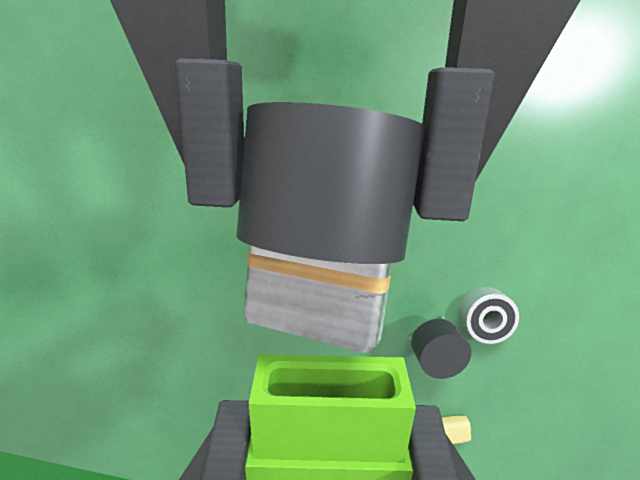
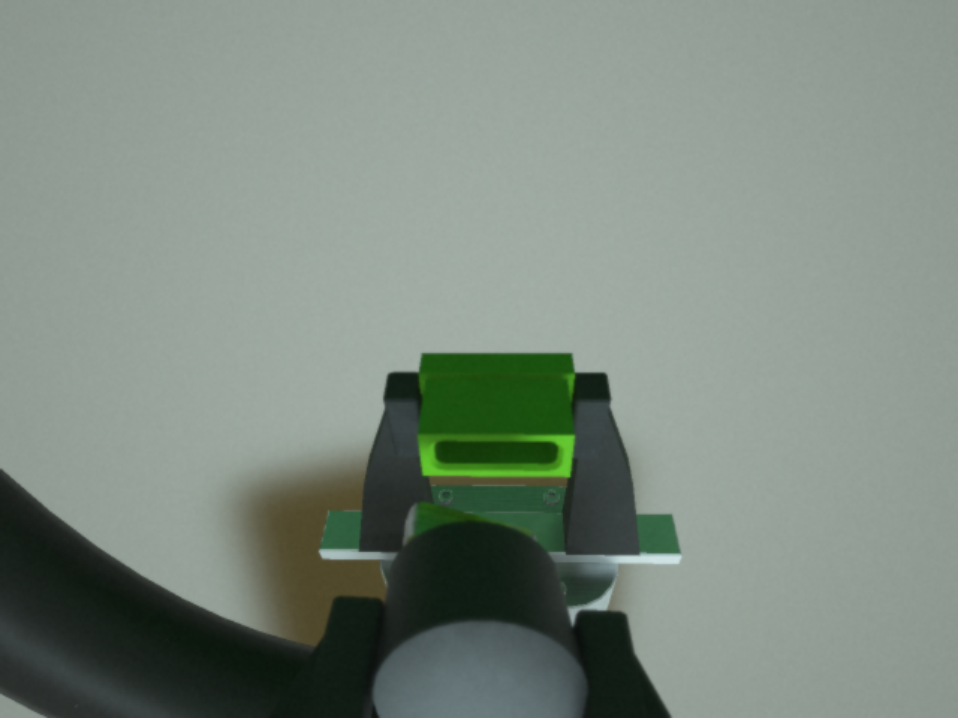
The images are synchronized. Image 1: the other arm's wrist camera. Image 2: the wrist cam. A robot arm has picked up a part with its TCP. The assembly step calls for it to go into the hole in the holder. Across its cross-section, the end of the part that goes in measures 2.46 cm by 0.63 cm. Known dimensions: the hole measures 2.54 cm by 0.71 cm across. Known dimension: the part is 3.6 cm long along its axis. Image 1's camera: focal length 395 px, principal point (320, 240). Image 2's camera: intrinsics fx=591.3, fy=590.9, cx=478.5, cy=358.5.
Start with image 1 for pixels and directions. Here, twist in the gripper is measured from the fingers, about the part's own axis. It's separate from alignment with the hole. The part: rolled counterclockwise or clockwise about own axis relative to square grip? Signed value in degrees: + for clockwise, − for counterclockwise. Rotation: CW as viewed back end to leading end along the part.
15.5
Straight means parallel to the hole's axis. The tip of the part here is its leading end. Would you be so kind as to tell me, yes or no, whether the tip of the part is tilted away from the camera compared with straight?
No
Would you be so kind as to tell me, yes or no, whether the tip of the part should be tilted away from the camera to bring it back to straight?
Yes
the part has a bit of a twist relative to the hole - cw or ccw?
cw
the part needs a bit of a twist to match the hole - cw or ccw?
ccw
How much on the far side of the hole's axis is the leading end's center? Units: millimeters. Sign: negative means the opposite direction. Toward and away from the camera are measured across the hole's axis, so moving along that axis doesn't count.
-3.2
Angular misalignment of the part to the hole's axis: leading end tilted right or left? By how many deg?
left, 4.9°
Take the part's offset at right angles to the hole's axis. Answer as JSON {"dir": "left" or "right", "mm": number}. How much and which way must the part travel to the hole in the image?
{"dir": "right", "mm": 4.5}
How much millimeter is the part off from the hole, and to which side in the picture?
4.5 mm to the left
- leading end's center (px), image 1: (309, 331)
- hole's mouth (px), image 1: (331, 379)
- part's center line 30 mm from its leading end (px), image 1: (330, 158)
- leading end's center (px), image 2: (471, 527)
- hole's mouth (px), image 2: (495, 456)
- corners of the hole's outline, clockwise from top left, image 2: (432, 444), (559, 444), (557, 467), (435, 467)
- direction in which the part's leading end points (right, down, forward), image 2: [-0.05, -0.35, 0.93]
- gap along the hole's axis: 15.1 mm
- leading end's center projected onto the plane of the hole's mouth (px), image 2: (474, 465)
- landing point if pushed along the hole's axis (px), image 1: (308, 391)
